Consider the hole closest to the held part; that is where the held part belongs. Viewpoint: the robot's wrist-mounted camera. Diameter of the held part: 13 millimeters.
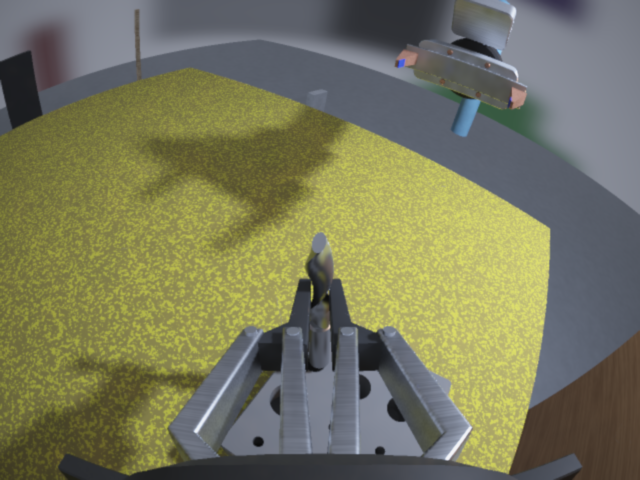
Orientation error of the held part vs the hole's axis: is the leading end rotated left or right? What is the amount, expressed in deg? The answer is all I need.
right, 9°
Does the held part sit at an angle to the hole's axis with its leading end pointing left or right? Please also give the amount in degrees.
right, 9°
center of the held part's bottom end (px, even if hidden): (319, 360)
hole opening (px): (314, 362)
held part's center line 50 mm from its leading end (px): (319, 316)
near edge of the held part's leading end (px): (316, 367)
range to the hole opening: 21.5 cm
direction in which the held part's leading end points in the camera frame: [0.00, 0.75, 0.66]
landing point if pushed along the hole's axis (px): (318, 363)
